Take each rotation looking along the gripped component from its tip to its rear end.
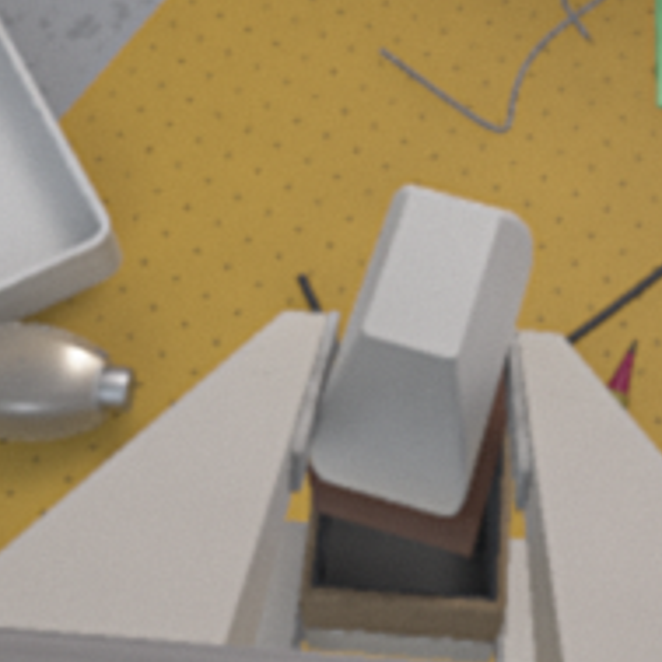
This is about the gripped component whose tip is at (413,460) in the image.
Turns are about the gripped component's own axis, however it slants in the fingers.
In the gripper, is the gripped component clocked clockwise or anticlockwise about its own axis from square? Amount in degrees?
anticlockwise, 12°
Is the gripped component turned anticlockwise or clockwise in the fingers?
anticlockwise
